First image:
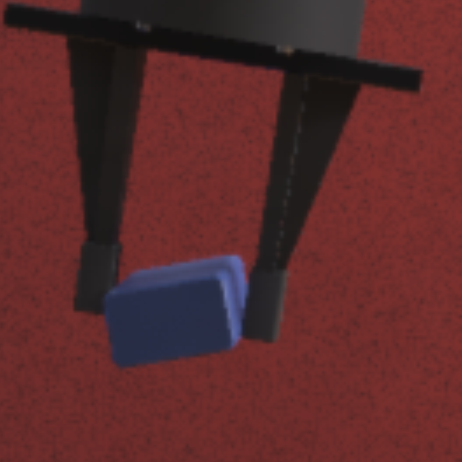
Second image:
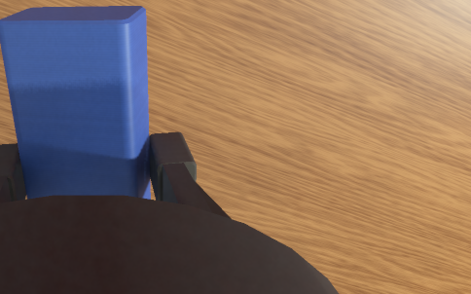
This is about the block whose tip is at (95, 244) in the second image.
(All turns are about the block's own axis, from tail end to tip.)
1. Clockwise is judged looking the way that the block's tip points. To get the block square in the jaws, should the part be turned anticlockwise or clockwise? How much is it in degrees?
19° anticlockwise

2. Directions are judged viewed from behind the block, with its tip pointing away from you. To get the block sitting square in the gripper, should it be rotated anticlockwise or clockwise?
Anticlockwise

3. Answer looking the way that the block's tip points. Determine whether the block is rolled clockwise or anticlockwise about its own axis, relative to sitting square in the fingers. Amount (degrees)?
19° clockwise

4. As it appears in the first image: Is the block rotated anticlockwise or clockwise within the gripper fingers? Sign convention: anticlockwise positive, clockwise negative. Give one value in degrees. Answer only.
19

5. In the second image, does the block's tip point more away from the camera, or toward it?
Away
